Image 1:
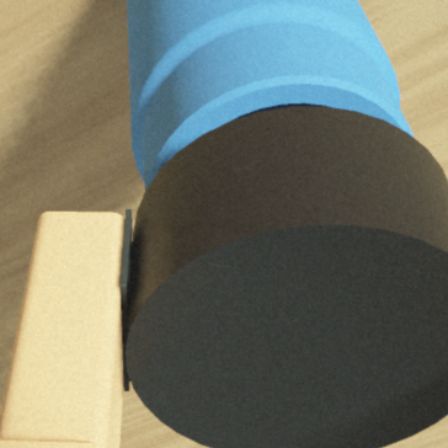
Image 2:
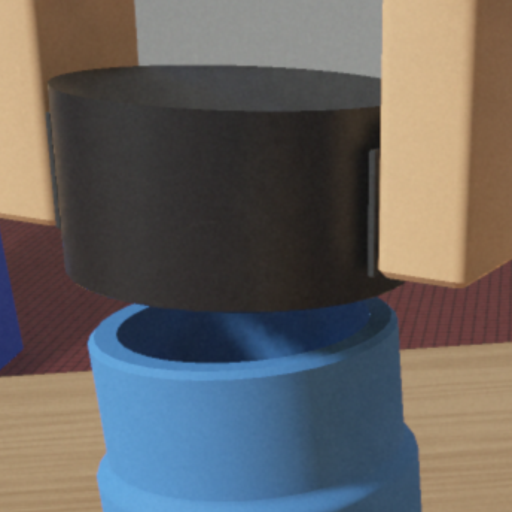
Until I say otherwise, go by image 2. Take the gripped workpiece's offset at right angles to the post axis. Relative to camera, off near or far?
Far
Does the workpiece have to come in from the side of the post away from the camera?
Yes
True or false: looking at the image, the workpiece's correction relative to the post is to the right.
False
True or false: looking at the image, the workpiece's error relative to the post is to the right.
True
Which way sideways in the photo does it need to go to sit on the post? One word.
left
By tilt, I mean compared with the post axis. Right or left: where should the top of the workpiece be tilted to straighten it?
left
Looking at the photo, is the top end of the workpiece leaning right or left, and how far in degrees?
Right, 4°
